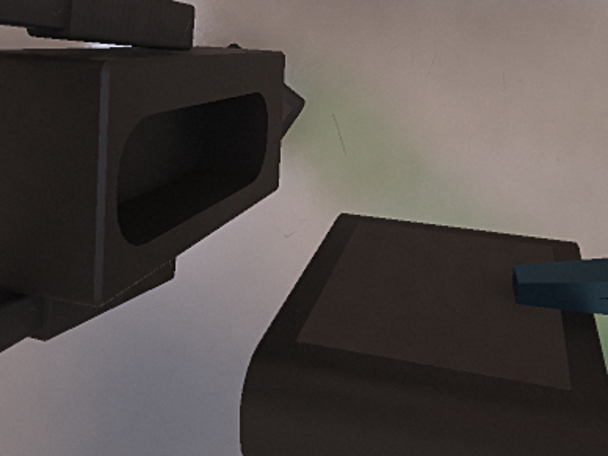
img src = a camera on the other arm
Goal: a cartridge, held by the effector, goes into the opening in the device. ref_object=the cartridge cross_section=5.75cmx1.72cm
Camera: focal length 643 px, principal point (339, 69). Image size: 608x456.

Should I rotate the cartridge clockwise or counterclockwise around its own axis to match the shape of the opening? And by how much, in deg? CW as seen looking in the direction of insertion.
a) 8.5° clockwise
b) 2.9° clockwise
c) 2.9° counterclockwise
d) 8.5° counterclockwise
a

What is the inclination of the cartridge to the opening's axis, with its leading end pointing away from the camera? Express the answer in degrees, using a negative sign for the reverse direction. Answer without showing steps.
0.0
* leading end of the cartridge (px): (304, 312)
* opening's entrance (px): (210, 155)
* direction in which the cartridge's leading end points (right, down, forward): [-0.97, -0.07, 0.24]
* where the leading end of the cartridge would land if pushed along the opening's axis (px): (191, 293)
